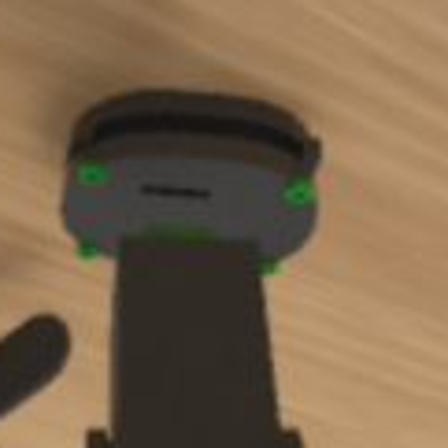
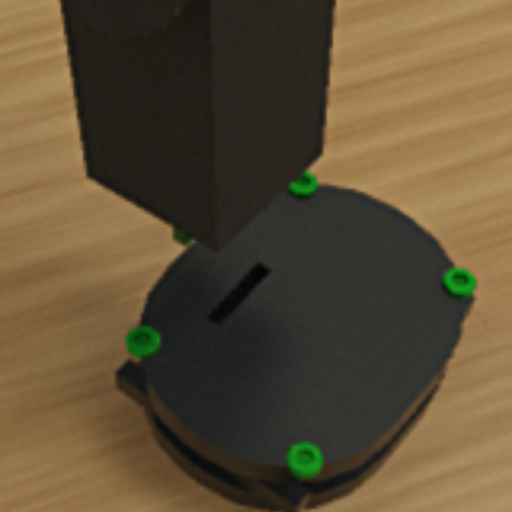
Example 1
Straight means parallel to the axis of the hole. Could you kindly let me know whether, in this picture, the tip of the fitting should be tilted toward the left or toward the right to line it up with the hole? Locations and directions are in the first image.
The tip should be tilted toward the right.
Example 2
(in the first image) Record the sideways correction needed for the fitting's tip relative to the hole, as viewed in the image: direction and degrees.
Right, 4°
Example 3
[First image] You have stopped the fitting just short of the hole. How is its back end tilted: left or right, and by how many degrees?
Right, 4°
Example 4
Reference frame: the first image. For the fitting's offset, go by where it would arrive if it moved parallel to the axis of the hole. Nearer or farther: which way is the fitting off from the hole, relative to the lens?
Nearer
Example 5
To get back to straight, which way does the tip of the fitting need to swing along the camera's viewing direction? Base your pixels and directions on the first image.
Toward the camera
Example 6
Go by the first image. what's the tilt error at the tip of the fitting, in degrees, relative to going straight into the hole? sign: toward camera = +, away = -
-6°
